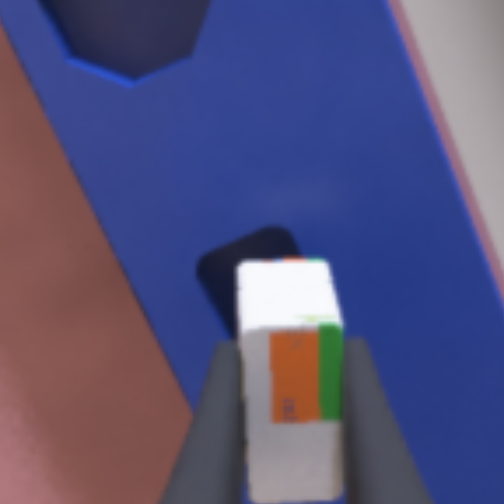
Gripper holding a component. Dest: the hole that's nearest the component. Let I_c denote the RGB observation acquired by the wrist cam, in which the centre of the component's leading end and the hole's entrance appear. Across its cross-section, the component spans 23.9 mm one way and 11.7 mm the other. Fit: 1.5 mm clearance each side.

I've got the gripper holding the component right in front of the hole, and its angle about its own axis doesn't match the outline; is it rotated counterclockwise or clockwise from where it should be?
It's rotated 22° clockwise from where it should be.

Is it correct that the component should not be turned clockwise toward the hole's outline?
Yes

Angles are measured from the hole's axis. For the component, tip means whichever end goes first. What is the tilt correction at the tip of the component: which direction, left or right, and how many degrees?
Right, 5°

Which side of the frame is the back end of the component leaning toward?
Right

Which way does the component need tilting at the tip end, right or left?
Right

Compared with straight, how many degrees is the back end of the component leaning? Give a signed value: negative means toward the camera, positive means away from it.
+6°

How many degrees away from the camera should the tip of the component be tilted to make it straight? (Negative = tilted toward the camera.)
6°

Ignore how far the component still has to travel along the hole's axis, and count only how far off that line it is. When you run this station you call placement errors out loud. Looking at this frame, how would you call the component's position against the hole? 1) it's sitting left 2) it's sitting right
2
